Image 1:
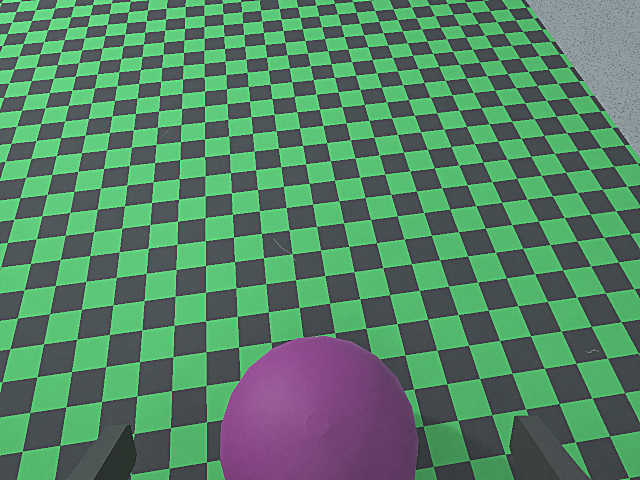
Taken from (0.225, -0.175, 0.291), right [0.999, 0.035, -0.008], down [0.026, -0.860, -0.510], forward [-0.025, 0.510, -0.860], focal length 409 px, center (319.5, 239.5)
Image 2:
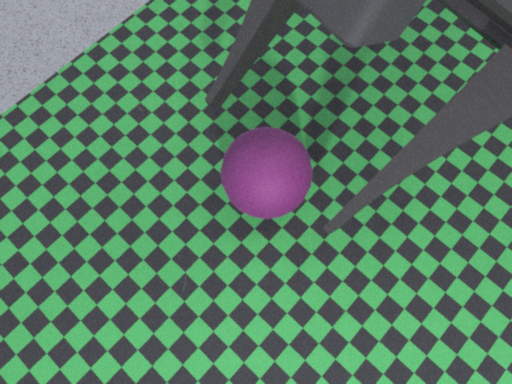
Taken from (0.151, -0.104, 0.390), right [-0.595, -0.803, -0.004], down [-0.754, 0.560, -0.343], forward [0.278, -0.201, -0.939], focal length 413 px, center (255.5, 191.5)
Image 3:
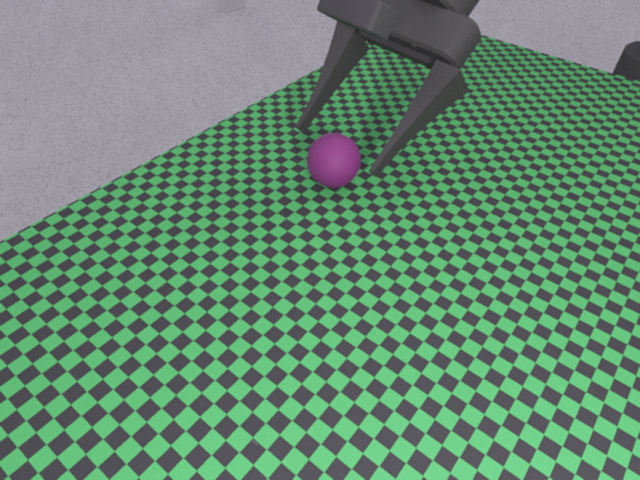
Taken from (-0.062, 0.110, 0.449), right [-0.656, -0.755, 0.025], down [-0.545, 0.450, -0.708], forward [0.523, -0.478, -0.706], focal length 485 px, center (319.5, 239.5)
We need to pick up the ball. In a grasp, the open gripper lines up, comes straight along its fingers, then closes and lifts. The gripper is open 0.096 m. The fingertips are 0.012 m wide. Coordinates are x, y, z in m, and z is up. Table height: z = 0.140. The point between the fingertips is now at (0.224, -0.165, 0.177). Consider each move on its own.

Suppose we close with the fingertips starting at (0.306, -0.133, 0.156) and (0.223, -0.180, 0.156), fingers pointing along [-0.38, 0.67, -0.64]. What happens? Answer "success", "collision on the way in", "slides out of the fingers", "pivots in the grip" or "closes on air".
collision on the way in

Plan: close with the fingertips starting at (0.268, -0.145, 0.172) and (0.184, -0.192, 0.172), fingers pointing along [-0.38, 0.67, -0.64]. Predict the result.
It's held firmly, and lifts cleanly.

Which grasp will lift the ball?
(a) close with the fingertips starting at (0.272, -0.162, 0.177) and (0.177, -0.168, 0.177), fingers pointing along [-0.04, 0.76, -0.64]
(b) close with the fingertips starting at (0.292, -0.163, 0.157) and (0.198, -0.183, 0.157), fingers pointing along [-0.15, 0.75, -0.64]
(a)

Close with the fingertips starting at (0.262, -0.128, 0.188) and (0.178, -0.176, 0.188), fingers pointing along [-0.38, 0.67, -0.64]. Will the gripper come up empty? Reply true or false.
true

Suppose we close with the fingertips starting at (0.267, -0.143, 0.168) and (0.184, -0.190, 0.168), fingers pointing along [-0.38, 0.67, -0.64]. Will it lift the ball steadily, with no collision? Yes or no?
Yes
